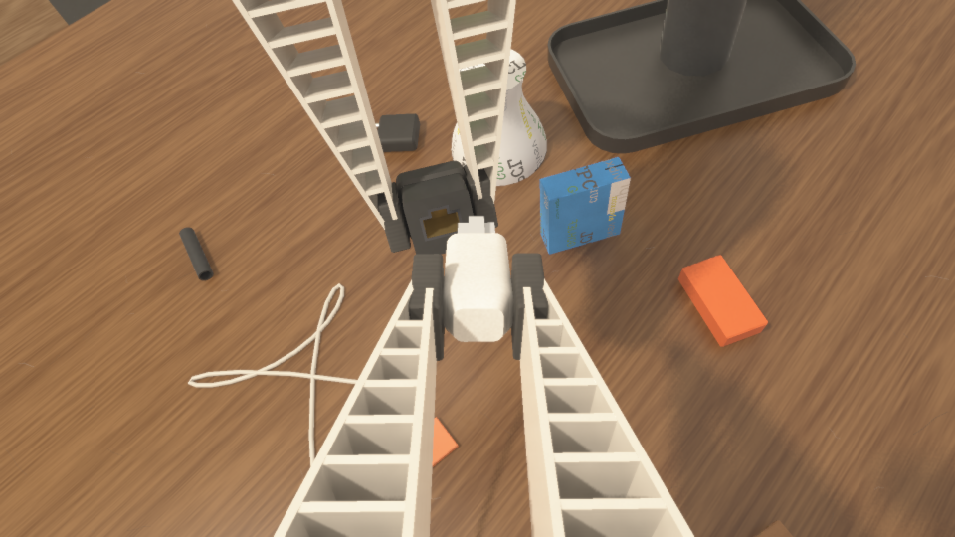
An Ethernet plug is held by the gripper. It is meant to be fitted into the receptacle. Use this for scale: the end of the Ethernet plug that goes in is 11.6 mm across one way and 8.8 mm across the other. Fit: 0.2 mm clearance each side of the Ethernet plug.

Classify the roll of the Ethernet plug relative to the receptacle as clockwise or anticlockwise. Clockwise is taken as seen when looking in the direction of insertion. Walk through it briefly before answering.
Across its tip, its midline runs from [458, 231] to [494, 231]
Matched to the receptacle, that would run from [458, 234] to [493, 228]
So it's rolled about 11° clockwise
So: Clockwise
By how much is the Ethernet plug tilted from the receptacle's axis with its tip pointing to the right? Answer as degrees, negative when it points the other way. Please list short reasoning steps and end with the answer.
Tip at [476, 231]
50 mm back along its center line: [478, 320]
If it were straight, that would be at [508, 315]
The difference has a component of 29.9 px to the left
At about 4.07 px/mm, that's 29.9 / 4.07 = 7.3 mm
Its tail end leans asin(7.3 / 50) = 8° that way, so its tip points to the right
So: 8
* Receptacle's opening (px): [442, 225]
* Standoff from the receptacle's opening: 11.8 mm
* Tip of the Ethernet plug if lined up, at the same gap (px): [445, 239]
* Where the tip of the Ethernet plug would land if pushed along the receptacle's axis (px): [470, 217]
